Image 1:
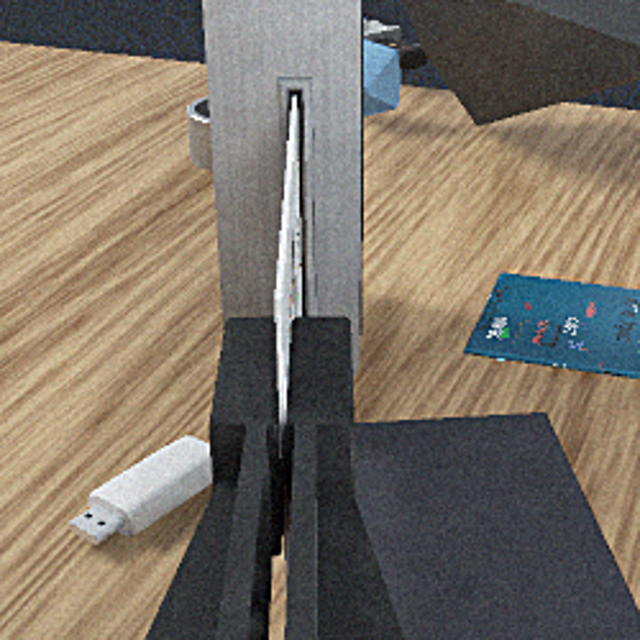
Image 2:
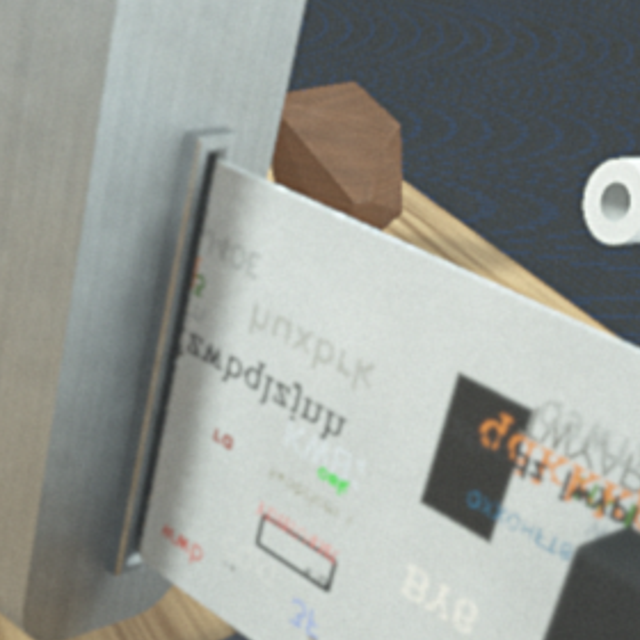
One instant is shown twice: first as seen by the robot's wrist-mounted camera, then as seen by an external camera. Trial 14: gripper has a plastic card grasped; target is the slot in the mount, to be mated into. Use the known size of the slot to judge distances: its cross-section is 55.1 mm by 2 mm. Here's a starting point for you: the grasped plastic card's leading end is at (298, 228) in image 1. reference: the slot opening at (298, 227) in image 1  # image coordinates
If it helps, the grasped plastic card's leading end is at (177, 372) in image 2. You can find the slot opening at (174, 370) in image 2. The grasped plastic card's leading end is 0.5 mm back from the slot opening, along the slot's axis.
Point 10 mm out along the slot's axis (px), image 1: (297, 247)
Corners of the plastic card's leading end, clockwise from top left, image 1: (292, 103), (297, 103), (303, 340), (299, 340)
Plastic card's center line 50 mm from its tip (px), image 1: (291, 349)
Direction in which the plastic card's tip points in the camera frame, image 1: [0.00, -0.51, 0.86]
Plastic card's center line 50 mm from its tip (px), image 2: (508, 569)
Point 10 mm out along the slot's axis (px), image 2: (231, 404)
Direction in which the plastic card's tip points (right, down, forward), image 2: [-0.58, -0.47, 0.67]
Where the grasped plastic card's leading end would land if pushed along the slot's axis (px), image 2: (174, 370)
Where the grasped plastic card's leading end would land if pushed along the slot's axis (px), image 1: (298, 227)
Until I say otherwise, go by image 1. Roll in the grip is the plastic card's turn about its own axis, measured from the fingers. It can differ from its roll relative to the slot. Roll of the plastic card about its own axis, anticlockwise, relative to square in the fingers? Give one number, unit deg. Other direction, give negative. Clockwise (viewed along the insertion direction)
0
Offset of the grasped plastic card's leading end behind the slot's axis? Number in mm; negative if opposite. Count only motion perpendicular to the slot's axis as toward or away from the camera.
0.0
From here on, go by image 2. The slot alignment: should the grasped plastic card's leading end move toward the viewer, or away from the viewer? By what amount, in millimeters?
0.0 mm
